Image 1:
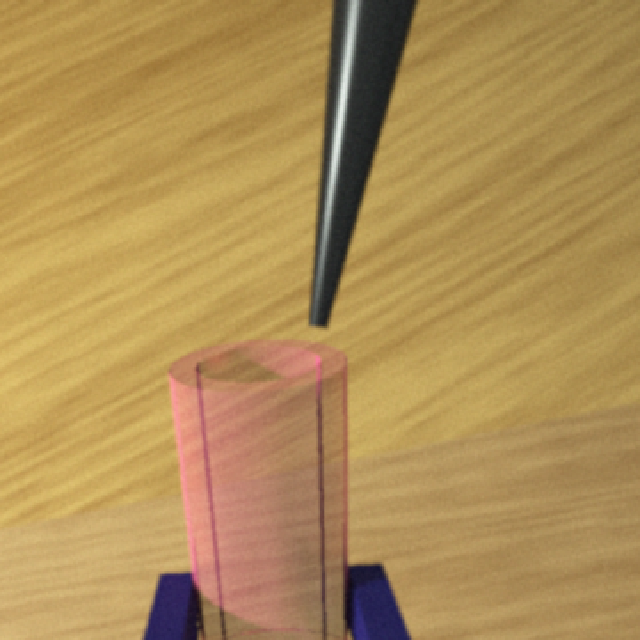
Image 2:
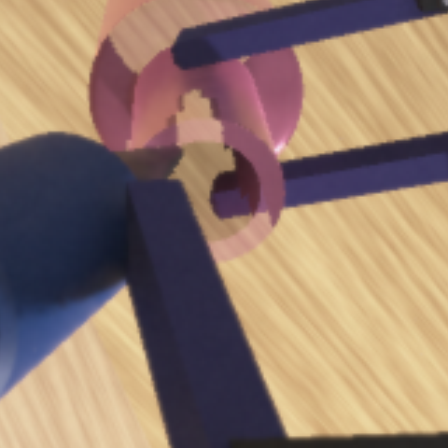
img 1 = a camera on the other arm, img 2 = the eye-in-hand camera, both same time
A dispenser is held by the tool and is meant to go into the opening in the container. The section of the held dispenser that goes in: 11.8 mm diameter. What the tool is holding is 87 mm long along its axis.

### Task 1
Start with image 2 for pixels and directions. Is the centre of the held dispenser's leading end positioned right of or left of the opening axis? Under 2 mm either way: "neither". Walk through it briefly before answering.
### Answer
Tip at (174, 153), opening at (205, 192)
Gap along the axis ≈ 3.2 mm
Pushed straight in, it lands at (174, 146)
Its miss has a component of 26.9 px left
Scale that way ≈ 7.45 px/mm
Offset = 26.9 / 7.45 = 3.6 mm
Answer: Left
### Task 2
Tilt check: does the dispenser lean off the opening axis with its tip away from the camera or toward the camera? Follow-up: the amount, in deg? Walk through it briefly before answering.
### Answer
Tip at (174, 153)
50 mm back along its center line: (60, 221)
If it were straight, that would be at (181, 312)
The difference has a component of 89.1 px toward the camera
At about 9.82 px/mm, that's 89.1 / 9.82 = 9.1 mm
Its back end leans asin(9.1 / 50) = 10° that way, so its tip points away from the camera
Answer: 10° away
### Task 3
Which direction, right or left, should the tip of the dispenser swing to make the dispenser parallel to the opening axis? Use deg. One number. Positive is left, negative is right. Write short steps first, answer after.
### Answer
Tip at (174, 153)
50 mm back along its center line: (60, 221)
If it were straight, that would be at (181, 312)
The difference has a component of 113.2 px left
At about 10.64 px/mm, that's 113.2 / 10.64 = 10.6 mm
Its back end leans asin(10.6 / 50) = 12° that way, so its tip points right
Answer: 12
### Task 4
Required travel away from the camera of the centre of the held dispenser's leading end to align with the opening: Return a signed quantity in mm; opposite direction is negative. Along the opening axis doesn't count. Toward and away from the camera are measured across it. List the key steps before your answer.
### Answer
Image 2: tip at (174, 153), opening at (205, 192)
Image 1: tip at (317, 327), opening at (257, 363)
Let g be the gap along the axis, d the offset away from image 2's camera, and s the offset to the right in image 2
s ≈ -3.6 mm
In image 2 it looks -5.6 mm out along the axis: 0.33 g + 0.94 d + 0.03 s = -5.6
In image 1 it looks 3.7 mm out along the axis: 0.96 g + 0.05 d - 0.28 s = 3.7
Solving: g = 3.2 mm, d = -7.0 mm
Answer: 7.0
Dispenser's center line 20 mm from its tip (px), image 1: (349, 145)
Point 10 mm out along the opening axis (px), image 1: (252, 276)
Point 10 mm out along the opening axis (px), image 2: (207, 217)
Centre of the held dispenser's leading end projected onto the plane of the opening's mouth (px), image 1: (318, 353)
